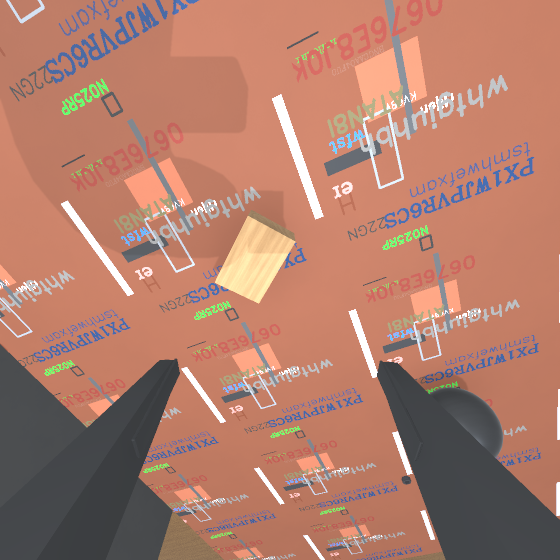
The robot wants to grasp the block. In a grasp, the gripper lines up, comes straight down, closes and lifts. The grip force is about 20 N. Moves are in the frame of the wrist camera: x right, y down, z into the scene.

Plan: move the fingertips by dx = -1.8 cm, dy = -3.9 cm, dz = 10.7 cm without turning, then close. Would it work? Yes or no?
No

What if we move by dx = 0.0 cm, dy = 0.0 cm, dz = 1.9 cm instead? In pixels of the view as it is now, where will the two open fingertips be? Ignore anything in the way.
(196, 351) and (361, 352)

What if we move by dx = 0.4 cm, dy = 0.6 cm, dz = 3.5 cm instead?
(215, 354) and (358, 355)

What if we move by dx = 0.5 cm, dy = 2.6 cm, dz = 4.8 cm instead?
(223, 385) and (353, 387)

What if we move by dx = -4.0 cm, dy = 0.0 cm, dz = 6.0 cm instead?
(148, 331) and (267, 332)
